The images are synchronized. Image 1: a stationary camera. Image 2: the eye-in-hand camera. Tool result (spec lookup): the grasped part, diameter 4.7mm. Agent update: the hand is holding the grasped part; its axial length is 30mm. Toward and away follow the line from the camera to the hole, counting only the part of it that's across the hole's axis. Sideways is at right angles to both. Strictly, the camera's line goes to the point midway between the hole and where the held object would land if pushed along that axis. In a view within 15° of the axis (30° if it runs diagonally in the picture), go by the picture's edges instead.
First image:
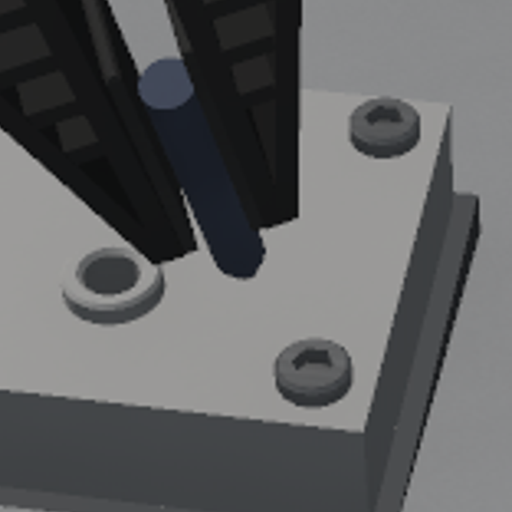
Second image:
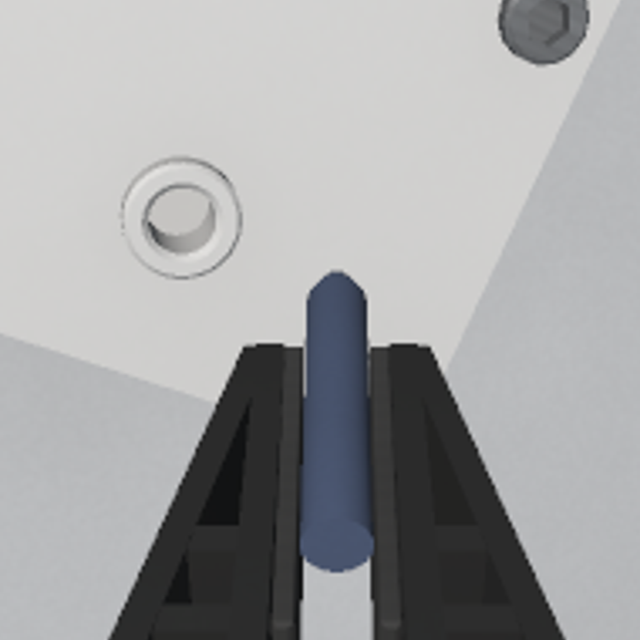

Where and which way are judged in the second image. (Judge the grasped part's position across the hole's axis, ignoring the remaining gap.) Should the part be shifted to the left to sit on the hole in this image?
Yes
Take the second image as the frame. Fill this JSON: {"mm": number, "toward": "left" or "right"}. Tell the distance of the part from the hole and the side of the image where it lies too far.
{"mm": 8.7, "toward": "right"}
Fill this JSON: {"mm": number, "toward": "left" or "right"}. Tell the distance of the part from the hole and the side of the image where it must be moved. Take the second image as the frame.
{"mm": 8.7, "toward": "left"}
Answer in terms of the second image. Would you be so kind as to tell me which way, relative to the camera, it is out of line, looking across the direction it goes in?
Away from the camera
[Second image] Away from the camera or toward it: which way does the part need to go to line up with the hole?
toward
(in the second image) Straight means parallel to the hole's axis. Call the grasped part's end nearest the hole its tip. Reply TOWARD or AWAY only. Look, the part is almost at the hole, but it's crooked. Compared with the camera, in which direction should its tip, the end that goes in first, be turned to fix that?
AWAY
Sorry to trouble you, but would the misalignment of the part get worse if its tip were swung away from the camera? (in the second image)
No
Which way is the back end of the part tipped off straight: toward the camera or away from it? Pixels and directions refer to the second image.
The back end is tipped away from the camera.
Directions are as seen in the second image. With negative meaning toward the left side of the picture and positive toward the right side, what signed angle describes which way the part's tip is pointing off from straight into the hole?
+16°
